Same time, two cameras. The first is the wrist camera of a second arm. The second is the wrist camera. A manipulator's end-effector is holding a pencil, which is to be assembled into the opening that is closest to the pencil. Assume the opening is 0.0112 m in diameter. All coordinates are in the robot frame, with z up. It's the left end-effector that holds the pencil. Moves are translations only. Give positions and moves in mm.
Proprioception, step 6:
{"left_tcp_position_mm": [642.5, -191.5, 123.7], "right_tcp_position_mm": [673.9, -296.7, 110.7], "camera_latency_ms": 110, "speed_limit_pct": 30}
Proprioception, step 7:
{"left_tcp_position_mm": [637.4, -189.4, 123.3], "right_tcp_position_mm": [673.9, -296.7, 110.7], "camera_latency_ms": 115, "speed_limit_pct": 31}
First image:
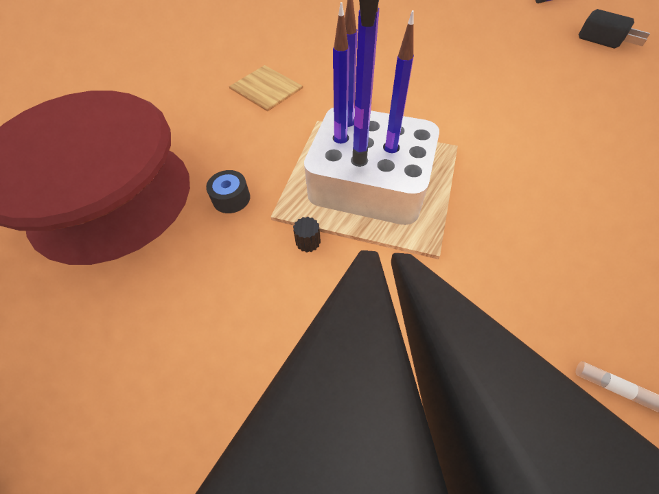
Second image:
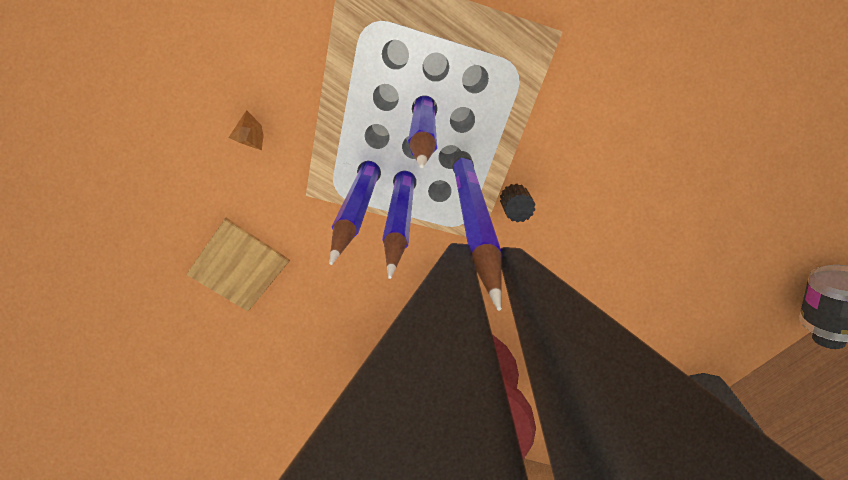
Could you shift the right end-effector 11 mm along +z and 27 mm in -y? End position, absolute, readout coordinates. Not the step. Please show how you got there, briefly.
Now at [673.9, -296.7, 110.7]
Move by [0.0, -27.0, 11.0]
x: 673.9 + 0.0 = 673.9
y: -296.7 - 27.0 = -323.7
z: 110.7 + 11.0 = 121.7
So: [673.9, -323.7, 121.7]
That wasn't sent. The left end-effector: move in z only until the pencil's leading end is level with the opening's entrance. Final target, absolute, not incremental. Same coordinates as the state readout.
[637.4, -189.4, 118.9]
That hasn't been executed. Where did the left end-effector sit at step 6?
[642.5, -191.5, 123.7]
